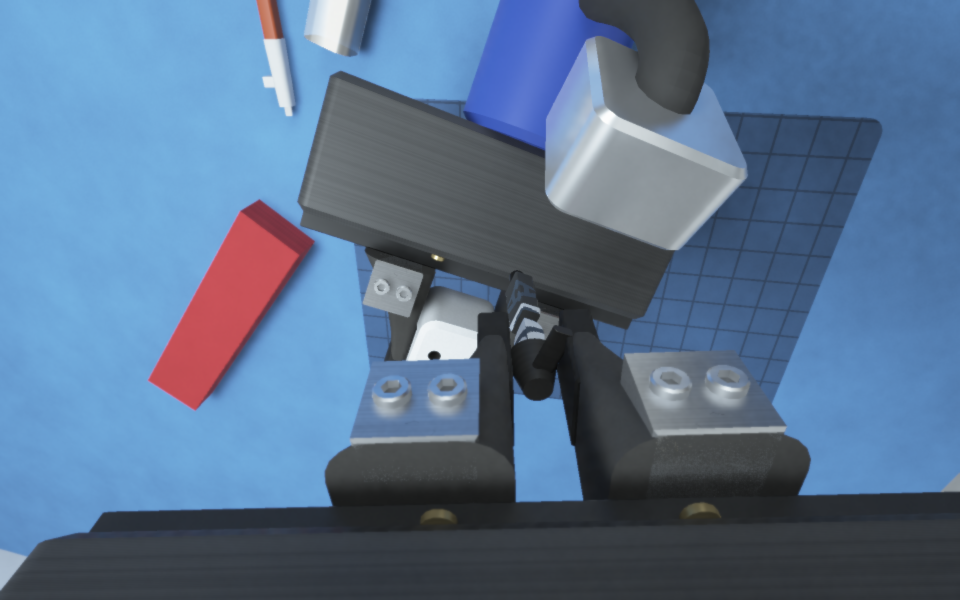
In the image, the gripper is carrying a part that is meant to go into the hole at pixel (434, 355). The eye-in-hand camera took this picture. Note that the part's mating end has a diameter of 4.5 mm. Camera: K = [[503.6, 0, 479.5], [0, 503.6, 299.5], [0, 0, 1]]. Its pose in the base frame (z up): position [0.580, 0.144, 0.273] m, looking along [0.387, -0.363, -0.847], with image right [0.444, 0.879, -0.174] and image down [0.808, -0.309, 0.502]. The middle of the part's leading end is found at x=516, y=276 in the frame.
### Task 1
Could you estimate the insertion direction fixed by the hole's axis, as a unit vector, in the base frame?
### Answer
[-0.12, -0.17, -0.98]
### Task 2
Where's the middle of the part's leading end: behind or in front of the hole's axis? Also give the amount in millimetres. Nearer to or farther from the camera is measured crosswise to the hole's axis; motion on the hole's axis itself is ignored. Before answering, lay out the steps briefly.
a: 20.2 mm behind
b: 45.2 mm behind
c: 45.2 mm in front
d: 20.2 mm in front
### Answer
Tip at x=516, y=276, hole at x=434, y=355
Gap along the axis ≈ 20.1 mm
Pushed straight in, it lands at x=511, y=246
Its miss has a component of 107.2 px toward the viewer
Scale that way ≈ 2.37 px/mm
Offset = 107.2 / 2.37 = 45.2 mm
=> c
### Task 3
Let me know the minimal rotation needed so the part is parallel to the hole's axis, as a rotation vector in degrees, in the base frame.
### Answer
[0, 0, 0]
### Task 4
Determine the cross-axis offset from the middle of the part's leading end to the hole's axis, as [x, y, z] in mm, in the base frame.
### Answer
[28.4, -44.9, 4.1]
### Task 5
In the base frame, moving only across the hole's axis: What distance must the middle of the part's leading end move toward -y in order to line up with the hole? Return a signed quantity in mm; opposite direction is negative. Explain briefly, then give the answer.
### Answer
Move to the right ≈ -28.1 mm, along [0.43, 0.88, -0.20]
Move away from the viewer ≈ 45.3 mm, along [0.89, -0.45, -0.03]
y: -28.1 × 0.88 + 45.3 × -0.45 = -45.1 mm
=> 45.1
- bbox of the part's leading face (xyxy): [509, 269, 524, 282]
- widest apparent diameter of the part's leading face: 15 px
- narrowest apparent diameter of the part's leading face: 13 px
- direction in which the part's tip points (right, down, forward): [-0.03, -0.54, 0.84]
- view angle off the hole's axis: 39°
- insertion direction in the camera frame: [-0.03, -0.54, 0.84]
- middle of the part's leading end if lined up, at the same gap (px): x=431, y=392
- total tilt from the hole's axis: 0°
